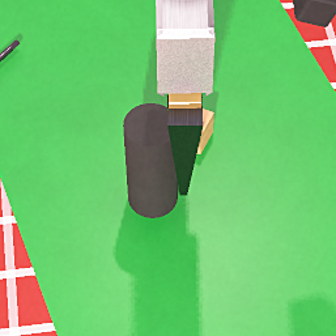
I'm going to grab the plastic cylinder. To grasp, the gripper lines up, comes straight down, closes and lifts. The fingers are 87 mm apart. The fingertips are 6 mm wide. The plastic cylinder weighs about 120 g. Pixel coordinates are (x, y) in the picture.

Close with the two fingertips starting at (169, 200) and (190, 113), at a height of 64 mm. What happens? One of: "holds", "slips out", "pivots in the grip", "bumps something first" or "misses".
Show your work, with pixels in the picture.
Way in: clear.
The fingers overlap it by 36 mm from their tips.
They meet a corner or a slope.
That's too steep for friction to hold.
Answer: slips out
